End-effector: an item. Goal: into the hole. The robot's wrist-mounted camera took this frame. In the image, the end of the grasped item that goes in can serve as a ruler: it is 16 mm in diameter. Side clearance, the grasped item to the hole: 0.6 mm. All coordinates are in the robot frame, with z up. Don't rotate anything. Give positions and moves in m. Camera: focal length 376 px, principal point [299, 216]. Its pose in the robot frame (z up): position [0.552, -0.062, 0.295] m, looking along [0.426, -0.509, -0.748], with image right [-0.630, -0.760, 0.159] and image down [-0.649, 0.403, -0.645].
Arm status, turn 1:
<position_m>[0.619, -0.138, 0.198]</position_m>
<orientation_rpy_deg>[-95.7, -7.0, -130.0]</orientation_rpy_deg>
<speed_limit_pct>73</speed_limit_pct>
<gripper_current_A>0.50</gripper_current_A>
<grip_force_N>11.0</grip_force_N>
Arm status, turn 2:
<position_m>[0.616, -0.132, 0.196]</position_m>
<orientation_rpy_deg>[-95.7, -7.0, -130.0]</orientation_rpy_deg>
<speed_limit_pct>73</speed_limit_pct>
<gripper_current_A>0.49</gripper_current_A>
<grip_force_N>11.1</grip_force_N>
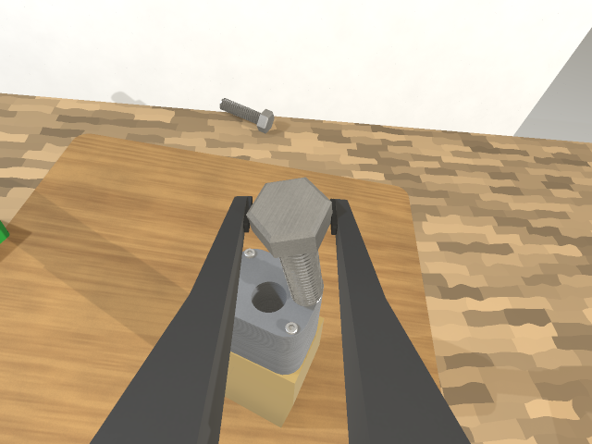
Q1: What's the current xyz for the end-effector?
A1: [0.616, -0.132, 0.196]
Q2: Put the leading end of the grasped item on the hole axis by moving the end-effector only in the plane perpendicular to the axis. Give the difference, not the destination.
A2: [0.011, 0.014, -0.002]
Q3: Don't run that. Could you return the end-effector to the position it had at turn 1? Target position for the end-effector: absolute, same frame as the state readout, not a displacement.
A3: [0.619, -0.138, 0.198]
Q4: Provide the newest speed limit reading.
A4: 73%
